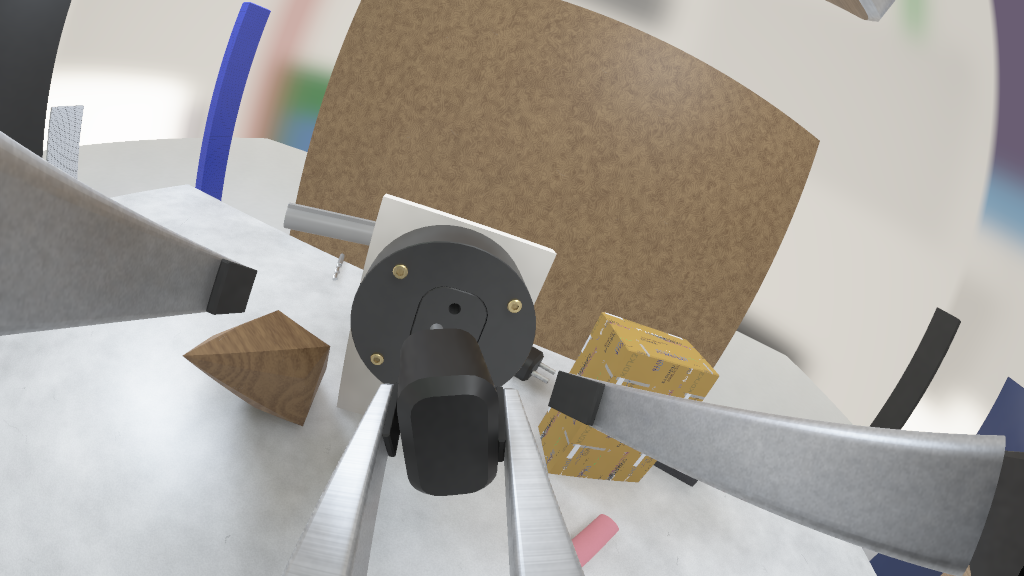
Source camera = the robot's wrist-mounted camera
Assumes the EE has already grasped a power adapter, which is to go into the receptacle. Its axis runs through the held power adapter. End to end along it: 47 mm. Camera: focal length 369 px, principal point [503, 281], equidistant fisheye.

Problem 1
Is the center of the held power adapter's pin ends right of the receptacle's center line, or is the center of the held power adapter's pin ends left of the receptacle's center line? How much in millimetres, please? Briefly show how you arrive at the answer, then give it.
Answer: Leading end at [437, 356], receptacle at [447, 327]
Gap along the axis ≈ 36.6 mm
Pushed straight in, it lands at [440, 306]
Its miss has a component of 8.0 px left
Scale that way ≈ 2.38 px/mm
Offset = 8.0 / 2.38 = 3.4 mm
Answer: 3.4 mm left
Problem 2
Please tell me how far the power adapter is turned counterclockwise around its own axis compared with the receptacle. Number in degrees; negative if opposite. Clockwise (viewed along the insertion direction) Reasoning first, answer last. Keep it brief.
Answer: Across its leading end, its midline runs from [431, 356] to [444, 355]
Matched to the receptacle, that would run from [431, 354] to [443, 357]
So it's rolled about 19° counterclockwise
Answer: 19
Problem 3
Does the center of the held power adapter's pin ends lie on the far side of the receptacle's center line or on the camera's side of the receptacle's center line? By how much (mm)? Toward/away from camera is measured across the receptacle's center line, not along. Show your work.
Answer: Leading end at [437, 356], receptacle at [447, 327]
Gap along the axis ≈ 36.6 mm
Pushed straight in, it lands at [440, 306]
Its miss has a component of 21.3 px towards the camera
Scale that way ≈ 2.1 px/mm
Offset = 21.3 / 2.1 = 10.1 mm
Answer: 10.1 mm to the camera's side
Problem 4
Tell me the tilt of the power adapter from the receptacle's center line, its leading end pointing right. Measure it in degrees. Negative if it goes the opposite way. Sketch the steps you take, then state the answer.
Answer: Leading end at [437, 356]
30 mm back along its center line: [445, 408]
If it were straight, that would be at [435, 420]
The difference has a component of 9.8 px right
At about 3.9 px/mm, that's 9.8 / 3.9 = 2.5 mm
Its tail end leans asin(2.5 / 30) = 5° that way, so its leading end points left
Answer: -5
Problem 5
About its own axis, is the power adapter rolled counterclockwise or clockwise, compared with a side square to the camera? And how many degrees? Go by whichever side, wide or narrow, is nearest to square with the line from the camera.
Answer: 4 deg clockwise
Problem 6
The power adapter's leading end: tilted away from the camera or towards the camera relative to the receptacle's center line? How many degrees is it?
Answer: 8 deg away
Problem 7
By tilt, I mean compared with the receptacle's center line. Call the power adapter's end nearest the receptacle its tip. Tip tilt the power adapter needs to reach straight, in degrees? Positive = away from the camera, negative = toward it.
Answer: -8°
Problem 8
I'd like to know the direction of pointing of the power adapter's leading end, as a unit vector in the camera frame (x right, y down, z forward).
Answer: [-0.22, -0.26, 0.94]
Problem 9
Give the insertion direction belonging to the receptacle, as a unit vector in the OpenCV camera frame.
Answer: [-0.12, -0.39, 0.91]
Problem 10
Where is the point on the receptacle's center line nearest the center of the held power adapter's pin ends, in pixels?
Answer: [447, 381]
